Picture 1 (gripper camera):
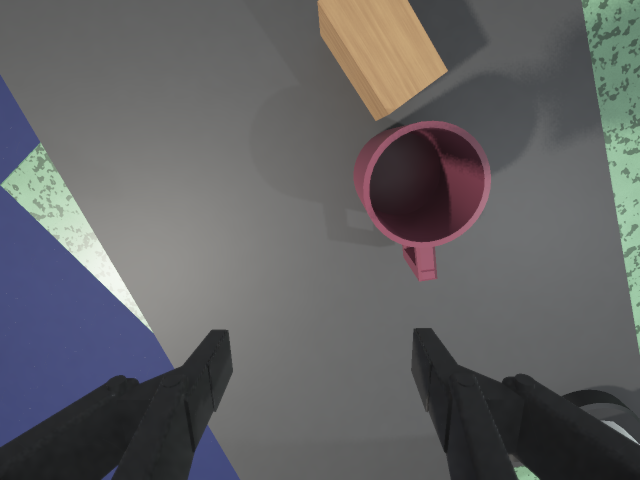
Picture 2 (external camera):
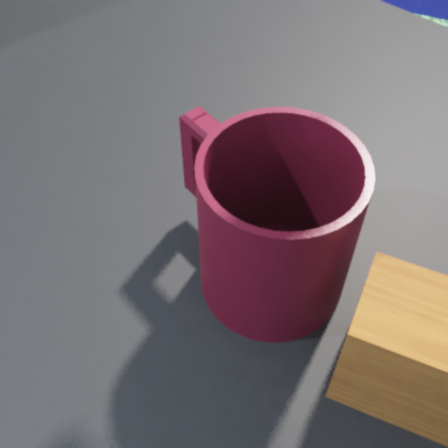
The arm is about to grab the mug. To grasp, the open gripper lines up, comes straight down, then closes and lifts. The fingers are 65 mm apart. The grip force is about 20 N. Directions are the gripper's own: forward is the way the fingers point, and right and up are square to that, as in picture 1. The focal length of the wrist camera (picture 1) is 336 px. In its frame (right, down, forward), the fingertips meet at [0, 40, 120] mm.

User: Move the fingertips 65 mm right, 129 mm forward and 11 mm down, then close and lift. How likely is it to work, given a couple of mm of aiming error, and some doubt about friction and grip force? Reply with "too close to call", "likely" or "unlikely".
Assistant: likely
